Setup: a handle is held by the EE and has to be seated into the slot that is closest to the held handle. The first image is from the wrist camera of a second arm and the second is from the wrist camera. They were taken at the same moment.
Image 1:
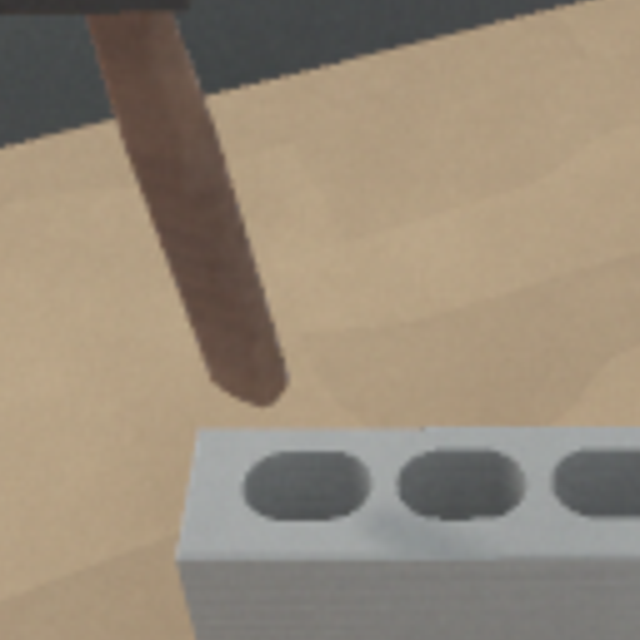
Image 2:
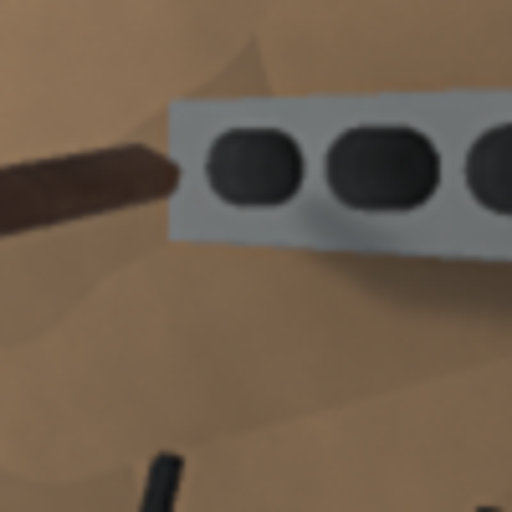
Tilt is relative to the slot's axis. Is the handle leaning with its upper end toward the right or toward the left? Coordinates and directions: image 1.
Its upper end is leaning toward the left.
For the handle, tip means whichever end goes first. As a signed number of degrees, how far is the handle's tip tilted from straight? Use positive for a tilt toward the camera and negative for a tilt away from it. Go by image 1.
-6°
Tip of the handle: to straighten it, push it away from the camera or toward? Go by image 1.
Toward
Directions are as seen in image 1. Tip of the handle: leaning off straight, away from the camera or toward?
Away
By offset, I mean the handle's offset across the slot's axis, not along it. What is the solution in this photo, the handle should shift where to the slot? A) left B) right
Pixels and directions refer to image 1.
B
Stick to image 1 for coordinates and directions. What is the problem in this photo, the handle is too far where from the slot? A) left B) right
A
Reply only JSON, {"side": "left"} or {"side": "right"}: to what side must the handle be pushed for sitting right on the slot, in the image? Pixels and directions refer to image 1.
{"side": "right"}
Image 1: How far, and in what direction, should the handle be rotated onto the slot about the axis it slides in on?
28 degrees counterclockwise
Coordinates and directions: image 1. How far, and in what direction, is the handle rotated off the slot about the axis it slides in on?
28 degrees clockwise
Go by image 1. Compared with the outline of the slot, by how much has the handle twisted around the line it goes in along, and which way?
Clockwise, 28°.
